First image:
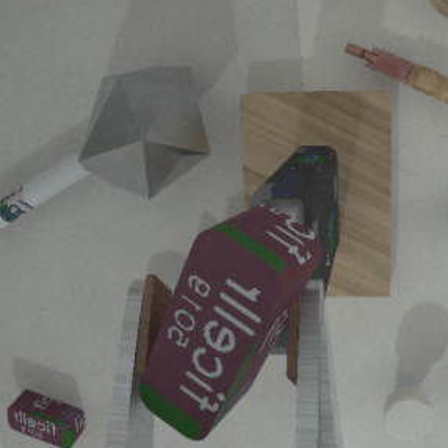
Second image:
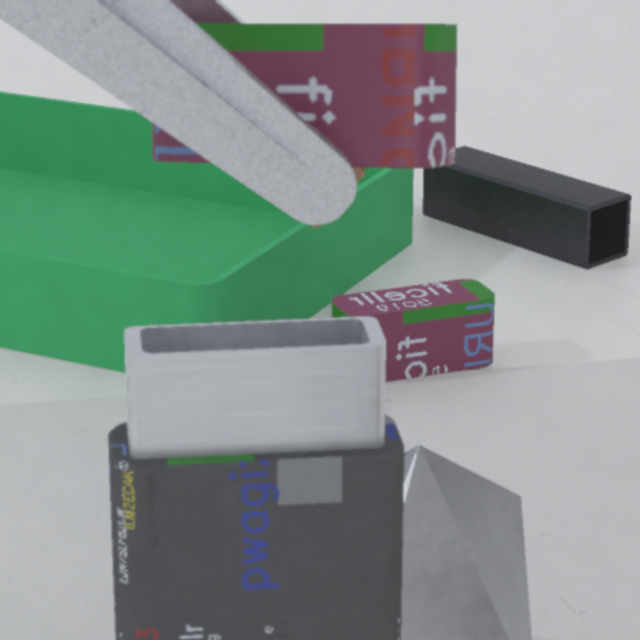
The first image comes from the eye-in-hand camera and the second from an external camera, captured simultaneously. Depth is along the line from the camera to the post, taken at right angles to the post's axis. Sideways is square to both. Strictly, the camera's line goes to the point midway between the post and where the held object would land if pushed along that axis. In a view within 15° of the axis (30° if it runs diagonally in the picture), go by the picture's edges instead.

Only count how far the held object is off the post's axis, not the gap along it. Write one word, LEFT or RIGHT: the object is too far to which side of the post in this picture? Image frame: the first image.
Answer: LEFT

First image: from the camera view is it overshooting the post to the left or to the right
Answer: to the left

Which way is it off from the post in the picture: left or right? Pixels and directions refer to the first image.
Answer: Left

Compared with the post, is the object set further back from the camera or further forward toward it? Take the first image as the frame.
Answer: Further forward

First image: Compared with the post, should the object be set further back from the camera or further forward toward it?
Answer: Further back

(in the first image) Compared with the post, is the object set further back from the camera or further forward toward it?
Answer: Further forward

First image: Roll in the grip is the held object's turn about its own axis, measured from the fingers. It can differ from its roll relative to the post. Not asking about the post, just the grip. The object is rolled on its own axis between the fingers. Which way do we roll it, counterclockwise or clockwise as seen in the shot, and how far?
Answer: Counterclockwise, 30°

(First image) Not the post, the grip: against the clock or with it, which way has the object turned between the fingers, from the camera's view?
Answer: with

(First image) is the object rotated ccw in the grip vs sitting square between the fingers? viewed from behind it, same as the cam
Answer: no

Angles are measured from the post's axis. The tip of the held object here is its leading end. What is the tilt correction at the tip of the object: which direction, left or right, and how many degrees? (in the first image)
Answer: Left, 13°

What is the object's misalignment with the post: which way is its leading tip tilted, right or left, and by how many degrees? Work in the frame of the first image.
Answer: Right, 13 degrees

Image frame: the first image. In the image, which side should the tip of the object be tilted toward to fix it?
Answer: Left

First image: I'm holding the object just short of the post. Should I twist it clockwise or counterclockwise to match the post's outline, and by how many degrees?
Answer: Counterclockwise, 29 degrees.
